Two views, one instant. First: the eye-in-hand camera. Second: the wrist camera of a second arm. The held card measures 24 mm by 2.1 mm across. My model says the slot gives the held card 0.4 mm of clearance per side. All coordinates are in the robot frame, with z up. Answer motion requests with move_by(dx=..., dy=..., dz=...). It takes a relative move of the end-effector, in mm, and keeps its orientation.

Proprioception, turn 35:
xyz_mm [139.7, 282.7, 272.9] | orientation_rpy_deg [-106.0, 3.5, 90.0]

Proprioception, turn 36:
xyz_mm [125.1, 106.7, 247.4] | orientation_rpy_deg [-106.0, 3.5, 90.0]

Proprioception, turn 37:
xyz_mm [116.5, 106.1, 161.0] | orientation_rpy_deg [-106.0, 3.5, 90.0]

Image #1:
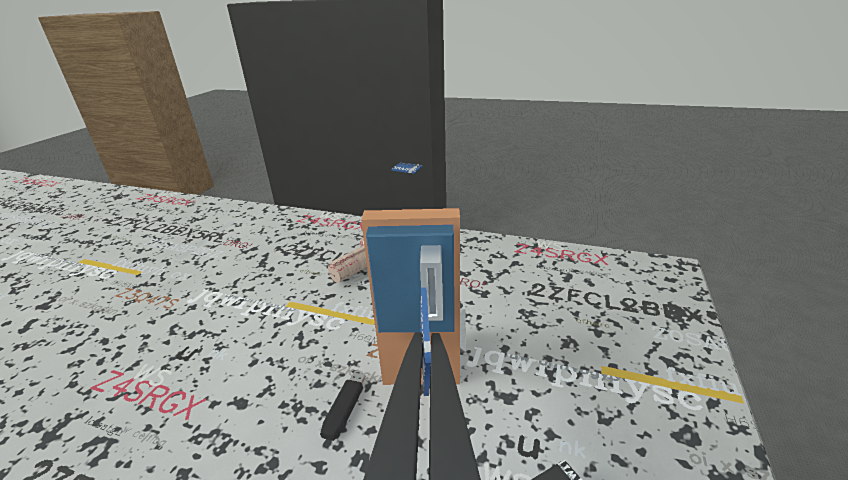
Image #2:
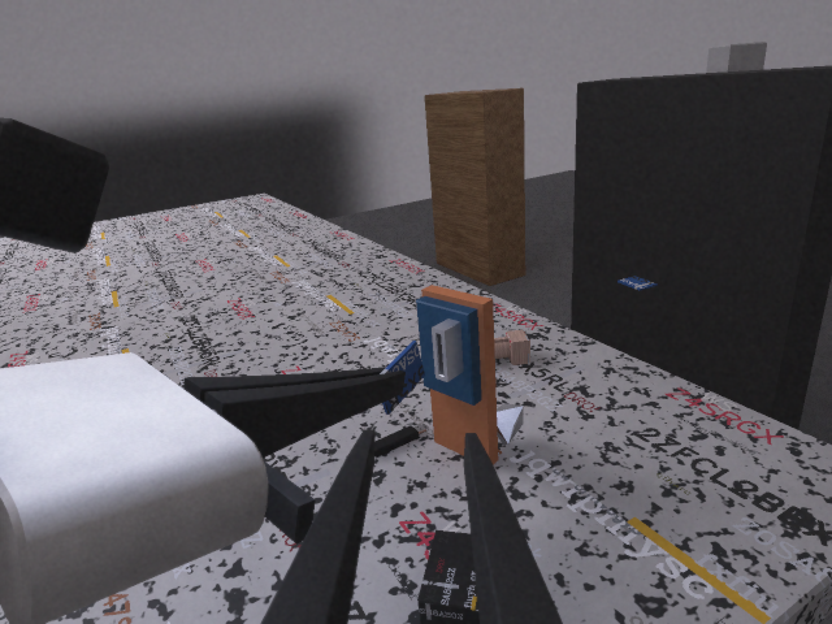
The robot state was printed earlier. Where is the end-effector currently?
[116.5, 106.1, 161.0]
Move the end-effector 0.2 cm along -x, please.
move_by(dx=-2.0, dy=0.0, dz=0.0)
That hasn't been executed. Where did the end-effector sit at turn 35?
[139.7, 282.7, 272.9]
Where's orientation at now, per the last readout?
[-106.0, 3.5, 90.0]
